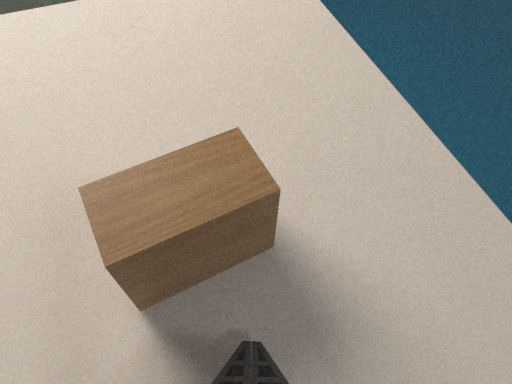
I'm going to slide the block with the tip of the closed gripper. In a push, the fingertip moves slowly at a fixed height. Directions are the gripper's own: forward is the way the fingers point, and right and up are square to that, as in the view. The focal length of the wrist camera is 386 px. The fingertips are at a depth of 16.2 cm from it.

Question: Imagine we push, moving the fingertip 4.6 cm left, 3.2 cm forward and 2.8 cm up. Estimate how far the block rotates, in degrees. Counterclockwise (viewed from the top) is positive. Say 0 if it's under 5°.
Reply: -27

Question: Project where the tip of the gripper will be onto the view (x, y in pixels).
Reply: [156, 257]
